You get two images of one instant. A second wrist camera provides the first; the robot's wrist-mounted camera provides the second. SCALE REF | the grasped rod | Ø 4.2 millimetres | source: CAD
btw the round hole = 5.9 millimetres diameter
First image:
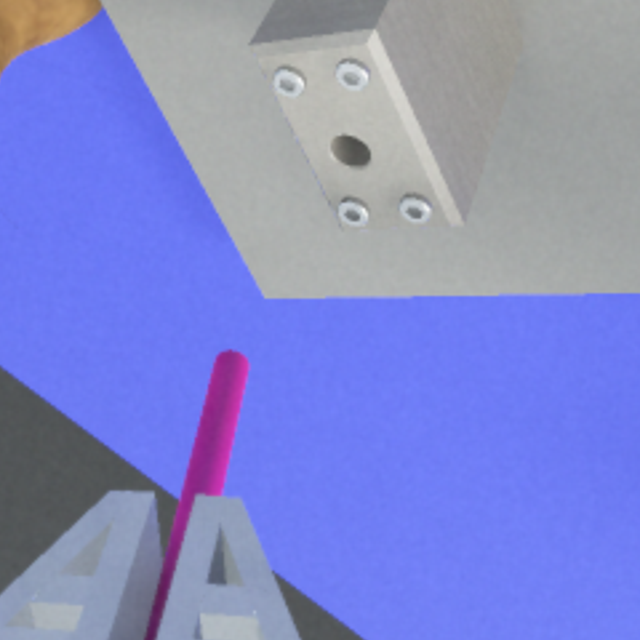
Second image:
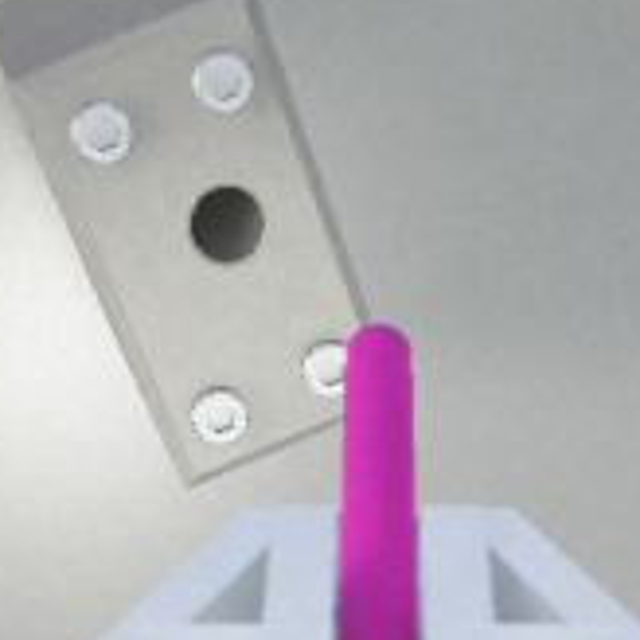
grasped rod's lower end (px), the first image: (231, 364)
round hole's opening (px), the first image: (350, 152)
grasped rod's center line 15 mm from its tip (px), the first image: (209, 459)
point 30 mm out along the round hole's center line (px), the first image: (274, 321)
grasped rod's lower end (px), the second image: (378, 354)
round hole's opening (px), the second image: (228, 226)
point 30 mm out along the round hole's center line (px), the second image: (310, 326)
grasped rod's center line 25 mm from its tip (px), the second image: (378, 591)
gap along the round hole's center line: 37 mm
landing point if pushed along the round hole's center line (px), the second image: (262, 223)
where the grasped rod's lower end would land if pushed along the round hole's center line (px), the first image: (331, 149)
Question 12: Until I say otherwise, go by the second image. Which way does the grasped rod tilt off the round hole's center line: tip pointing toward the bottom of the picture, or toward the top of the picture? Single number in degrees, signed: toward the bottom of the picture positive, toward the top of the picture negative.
-13
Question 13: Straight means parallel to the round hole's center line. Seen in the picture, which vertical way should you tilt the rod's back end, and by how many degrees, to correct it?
Up, 13°
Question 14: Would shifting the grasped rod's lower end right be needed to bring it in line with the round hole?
no
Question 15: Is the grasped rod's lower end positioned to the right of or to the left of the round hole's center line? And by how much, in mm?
right, 3 mm
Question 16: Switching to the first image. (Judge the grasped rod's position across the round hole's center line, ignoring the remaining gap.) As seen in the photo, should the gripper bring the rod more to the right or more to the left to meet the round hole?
It should bring it more to the right.
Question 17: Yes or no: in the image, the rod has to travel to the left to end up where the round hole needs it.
No
